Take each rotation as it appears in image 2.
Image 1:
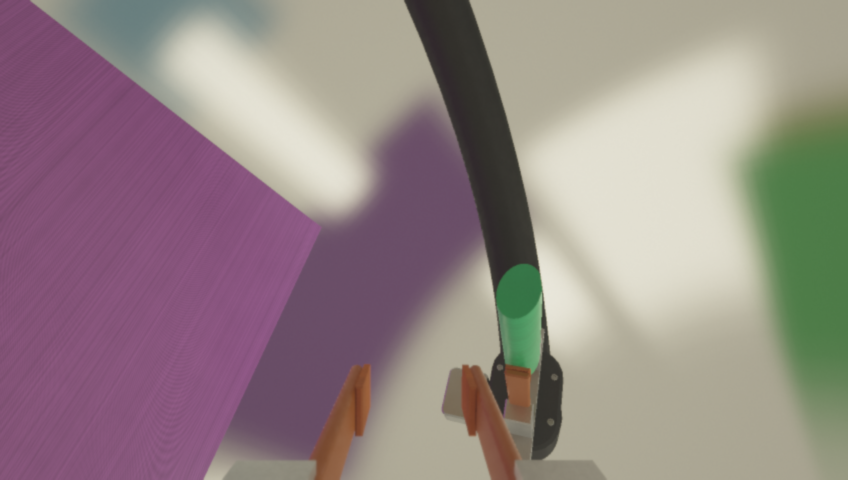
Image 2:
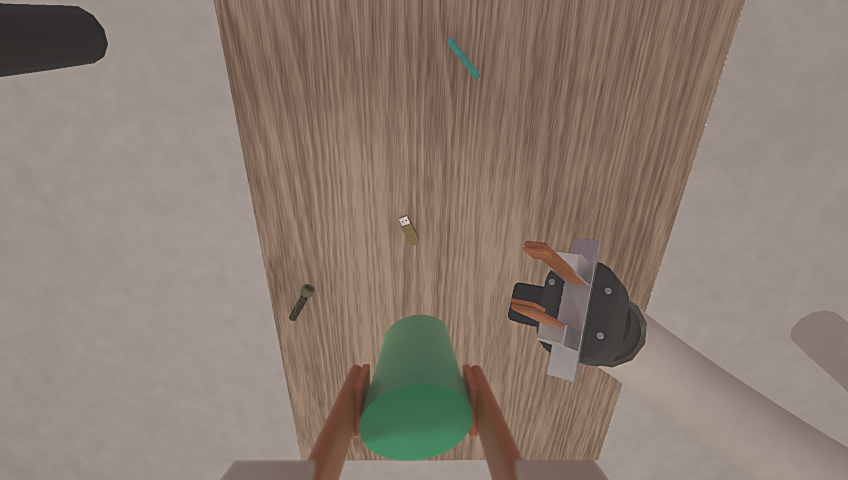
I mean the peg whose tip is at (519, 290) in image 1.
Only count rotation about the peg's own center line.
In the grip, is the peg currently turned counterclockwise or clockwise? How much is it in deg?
Counterclockwise, 10 degrees
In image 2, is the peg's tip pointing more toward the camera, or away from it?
Away
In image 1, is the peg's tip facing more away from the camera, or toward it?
Toward
